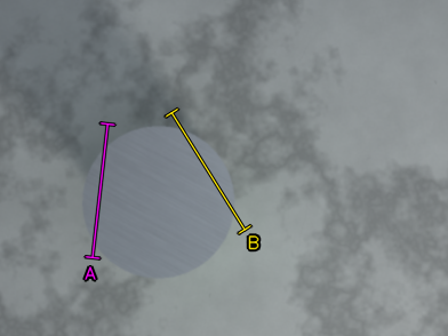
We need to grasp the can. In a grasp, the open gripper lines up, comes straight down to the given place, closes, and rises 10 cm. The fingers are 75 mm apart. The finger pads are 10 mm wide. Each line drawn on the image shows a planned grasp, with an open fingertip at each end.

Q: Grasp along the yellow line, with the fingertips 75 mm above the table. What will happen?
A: It slips out of the fingers as they lift.
